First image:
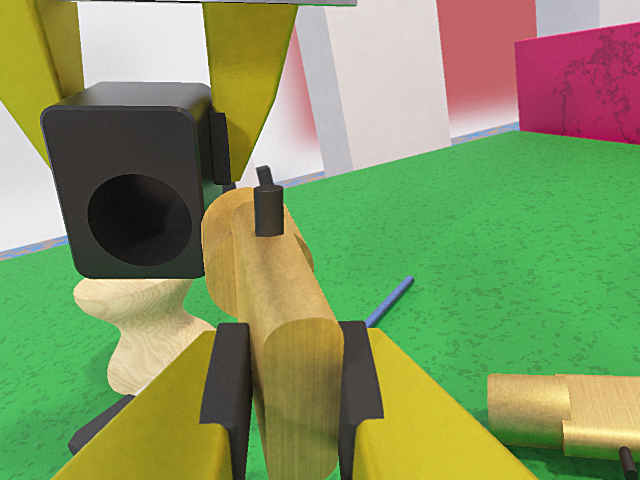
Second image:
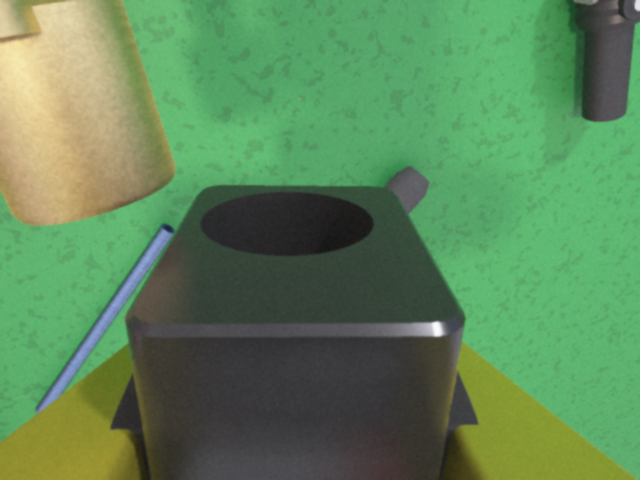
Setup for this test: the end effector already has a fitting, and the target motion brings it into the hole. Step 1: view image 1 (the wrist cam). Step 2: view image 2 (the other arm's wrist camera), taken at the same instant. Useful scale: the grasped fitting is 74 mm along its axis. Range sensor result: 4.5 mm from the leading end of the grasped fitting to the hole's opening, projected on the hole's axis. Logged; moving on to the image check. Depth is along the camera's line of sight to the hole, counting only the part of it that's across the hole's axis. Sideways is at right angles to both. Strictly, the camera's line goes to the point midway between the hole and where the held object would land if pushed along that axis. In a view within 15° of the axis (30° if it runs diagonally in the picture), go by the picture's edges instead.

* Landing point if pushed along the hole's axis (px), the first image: [248, 222]
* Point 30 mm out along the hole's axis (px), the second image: [287, 37]
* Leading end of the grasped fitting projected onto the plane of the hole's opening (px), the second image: [104, 217]
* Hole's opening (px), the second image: [288, 218]
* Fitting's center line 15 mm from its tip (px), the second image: [65, 106]
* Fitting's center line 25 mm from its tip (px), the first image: [259, 268]
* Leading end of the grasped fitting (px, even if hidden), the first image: [246, 228]
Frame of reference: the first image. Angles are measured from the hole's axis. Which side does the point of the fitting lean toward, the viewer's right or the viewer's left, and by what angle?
The viewer's left, 10.3°
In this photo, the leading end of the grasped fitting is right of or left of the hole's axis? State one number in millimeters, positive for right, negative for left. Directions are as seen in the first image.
29.3
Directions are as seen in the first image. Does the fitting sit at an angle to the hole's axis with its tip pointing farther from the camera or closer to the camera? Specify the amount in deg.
5.9 degrees farther
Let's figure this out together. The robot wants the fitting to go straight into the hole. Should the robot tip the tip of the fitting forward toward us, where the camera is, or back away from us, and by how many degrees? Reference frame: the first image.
Forward toward us, 5.9 degrees.
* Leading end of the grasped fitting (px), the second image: [100, 193]
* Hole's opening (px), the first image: [140, 222]
